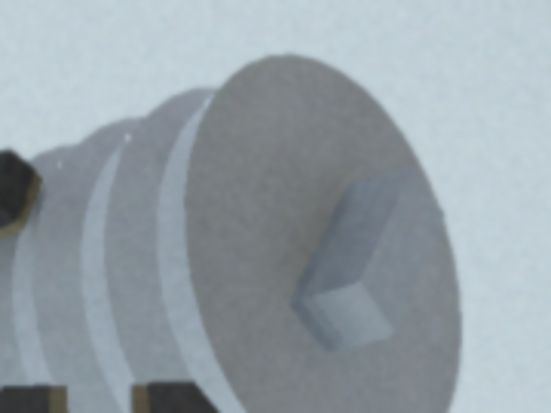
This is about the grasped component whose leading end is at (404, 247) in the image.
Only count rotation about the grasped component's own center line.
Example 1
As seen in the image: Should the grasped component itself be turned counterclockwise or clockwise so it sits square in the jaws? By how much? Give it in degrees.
Counterclockwise, 11.8 degrees
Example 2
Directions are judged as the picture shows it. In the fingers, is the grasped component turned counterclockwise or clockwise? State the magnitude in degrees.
Clockwise, 11.8 degrees
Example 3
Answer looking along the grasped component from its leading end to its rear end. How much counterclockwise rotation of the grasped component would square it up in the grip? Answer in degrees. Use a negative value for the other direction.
11.8
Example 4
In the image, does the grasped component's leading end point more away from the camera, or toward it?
Toward
